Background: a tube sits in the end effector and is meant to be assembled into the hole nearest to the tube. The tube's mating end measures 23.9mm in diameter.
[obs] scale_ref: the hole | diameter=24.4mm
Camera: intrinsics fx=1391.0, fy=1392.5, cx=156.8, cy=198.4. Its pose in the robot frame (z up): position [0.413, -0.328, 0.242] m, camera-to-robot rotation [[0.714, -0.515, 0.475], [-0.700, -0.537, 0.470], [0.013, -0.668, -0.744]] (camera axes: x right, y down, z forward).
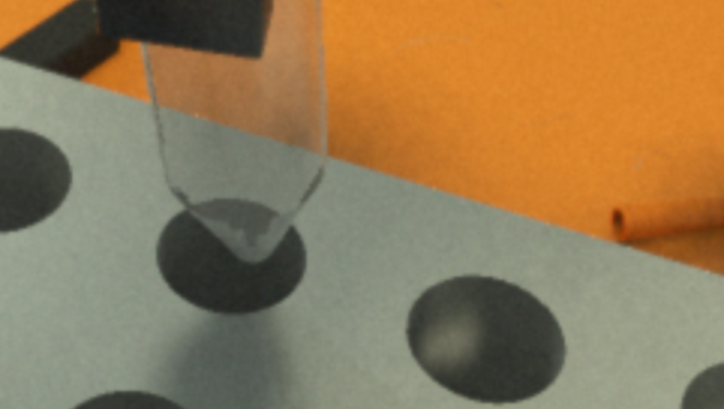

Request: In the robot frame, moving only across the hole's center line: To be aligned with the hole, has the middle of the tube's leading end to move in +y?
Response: Yes
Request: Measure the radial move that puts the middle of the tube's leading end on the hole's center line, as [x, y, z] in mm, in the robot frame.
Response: [0.8, 5.1, 0.0]
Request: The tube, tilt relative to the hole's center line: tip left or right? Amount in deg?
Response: 7.1 degrees right
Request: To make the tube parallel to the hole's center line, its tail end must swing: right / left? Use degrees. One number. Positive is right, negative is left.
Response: 7.1
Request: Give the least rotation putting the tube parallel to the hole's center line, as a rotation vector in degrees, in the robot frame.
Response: [3, 7, 0]
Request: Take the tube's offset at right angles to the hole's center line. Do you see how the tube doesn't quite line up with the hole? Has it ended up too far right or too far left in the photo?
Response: It's ended up too far right.
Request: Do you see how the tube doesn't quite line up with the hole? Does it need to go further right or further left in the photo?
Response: It needs to go further left.
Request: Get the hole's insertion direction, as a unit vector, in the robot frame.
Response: [0.00, 0.00, -1.00]
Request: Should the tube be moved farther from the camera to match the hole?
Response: Yes
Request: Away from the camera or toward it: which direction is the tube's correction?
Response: Away from the camera.
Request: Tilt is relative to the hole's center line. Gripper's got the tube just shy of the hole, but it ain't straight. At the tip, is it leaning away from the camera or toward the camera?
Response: Away
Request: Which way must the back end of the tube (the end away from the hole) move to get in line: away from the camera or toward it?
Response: Away from the camera
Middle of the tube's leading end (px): (253, 247)
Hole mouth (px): (231, 254)
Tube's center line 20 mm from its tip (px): (245, 164)
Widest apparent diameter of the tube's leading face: 38 px
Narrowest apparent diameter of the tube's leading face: 30 px
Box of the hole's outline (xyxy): [156, 198, 306, 314]
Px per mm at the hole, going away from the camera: 4.8
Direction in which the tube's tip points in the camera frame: [0.12, 0.63, 0.77]
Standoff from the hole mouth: 6.8 mm
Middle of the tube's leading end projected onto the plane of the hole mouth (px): (251, 274)
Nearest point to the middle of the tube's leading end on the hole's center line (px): (233, 226)
